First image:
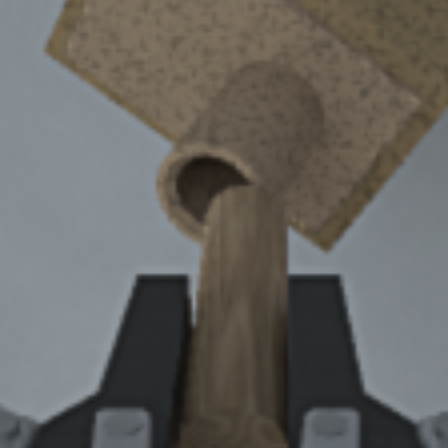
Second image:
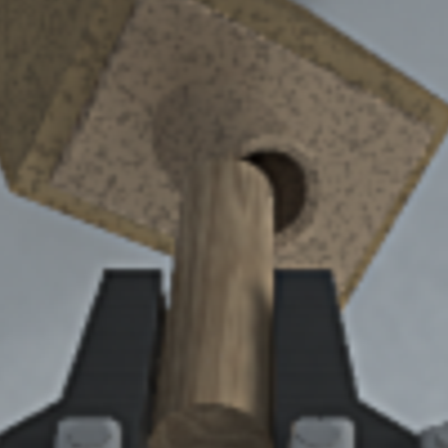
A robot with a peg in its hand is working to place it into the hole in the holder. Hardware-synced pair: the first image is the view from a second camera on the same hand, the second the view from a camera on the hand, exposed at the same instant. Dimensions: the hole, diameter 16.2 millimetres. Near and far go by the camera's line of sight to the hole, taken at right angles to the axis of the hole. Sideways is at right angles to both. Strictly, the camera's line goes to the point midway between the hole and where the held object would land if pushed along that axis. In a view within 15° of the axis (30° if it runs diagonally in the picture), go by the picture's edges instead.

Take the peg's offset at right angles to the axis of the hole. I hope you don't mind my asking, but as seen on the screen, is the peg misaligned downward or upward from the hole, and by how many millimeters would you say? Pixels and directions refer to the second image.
Upward, 1.9 mm
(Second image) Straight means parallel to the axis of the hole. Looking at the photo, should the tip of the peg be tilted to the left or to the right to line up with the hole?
To the left.
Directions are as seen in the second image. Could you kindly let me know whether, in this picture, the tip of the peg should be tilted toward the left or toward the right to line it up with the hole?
The tip should be tilted toward the left.
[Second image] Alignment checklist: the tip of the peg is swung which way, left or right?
right
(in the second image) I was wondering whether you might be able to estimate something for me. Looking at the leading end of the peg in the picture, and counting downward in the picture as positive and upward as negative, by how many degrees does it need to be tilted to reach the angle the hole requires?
+6°
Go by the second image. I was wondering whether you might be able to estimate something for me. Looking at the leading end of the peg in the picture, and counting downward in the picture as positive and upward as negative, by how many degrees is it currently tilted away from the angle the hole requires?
-6°
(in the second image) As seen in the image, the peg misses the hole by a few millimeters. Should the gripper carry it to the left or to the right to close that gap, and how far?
To the right, 7.9 mm
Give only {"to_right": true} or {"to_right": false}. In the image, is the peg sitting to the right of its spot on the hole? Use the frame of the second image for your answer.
{"to_right": false}
